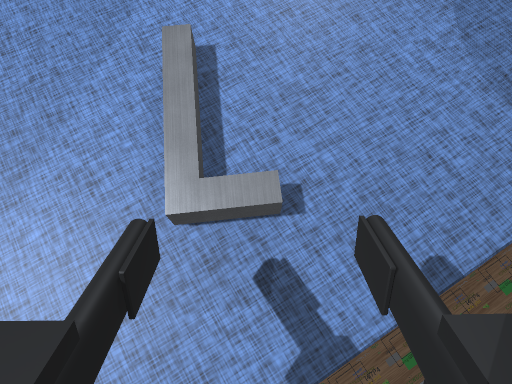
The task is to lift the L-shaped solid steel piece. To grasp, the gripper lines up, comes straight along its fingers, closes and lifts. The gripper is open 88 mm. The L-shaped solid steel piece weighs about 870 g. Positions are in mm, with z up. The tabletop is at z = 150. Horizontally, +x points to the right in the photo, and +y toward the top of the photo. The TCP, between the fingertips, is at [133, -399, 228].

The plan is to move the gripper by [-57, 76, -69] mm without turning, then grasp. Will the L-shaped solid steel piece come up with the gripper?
No.
